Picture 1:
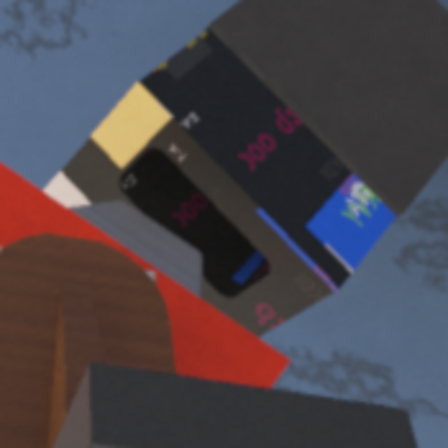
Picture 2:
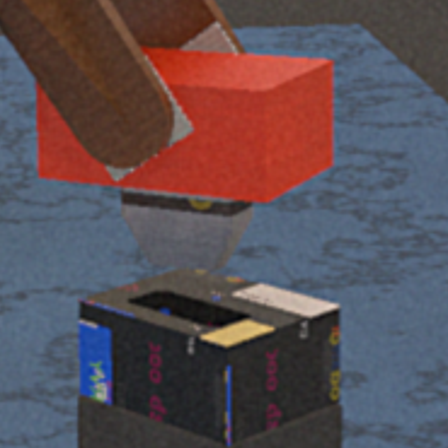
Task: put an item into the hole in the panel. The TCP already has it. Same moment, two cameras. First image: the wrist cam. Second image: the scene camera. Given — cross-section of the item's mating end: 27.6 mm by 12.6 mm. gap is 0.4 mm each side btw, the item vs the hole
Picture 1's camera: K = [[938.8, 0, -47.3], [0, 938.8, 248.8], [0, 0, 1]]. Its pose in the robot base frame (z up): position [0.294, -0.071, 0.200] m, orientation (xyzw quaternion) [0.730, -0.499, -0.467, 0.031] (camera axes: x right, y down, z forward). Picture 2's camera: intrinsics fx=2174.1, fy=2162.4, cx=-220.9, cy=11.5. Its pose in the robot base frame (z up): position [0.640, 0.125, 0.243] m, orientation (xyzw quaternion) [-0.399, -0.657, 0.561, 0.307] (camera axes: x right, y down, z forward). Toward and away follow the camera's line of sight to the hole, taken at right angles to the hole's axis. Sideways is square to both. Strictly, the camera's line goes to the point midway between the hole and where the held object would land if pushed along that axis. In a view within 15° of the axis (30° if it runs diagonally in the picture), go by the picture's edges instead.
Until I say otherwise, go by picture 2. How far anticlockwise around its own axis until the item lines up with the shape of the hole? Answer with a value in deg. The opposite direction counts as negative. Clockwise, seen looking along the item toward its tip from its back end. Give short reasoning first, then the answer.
Across its tip, its midline runs from (154, 259) to (221, 268)
Matched to the hole, that would run from (160, 257) to (215, 270)
So it's rolled about 17° anticlockwise
=> -17
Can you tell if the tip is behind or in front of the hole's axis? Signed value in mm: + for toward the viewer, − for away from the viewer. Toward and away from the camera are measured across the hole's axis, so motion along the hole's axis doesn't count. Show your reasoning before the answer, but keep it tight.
Picture 2: tip at (187, 263), hole at (188, 308)
Picture 1: tip at (153, 241), hole at (191, 224)
Let g be the gap along the axis, d the offset away from picture 2's camera, and s the offset to the right in picture 2
s ≈ -0.1 mm
In picture 2 it looks 9.9 mm out along the axis: 0.95 g + 0.32 d = 9.9
In picture 1 it looks -2.2 mm across the axis (down is positive): 0.63 d - 0.78 s = -2.2
Solving: g = 11.6 mm, d = -3.6 mm
=> 3.6
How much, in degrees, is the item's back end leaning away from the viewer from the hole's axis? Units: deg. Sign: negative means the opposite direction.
1
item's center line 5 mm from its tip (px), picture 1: (136, 258)
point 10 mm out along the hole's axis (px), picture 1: (160, 254)
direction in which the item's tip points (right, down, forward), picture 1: [0.64, -0.53, 0.55]
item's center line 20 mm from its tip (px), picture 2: (185, 177)
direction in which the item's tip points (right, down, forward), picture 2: [0.05, 0.99, 0.16]
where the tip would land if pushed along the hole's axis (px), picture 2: (187, 313)
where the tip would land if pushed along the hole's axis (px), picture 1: (190, 205)
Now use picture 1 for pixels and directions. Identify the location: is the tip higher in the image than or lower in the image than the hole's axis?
higher
